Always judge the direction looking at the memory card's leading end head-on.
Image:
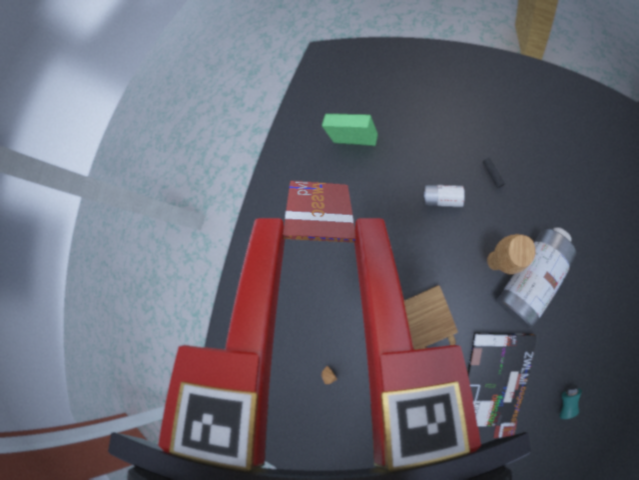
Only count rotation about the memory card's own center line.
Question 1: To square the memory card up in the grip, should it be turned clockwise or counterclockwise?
Clockwise
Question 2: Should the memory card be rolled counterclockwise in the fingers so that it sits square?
No
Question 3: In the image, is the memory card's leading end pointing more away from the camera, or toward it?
Away
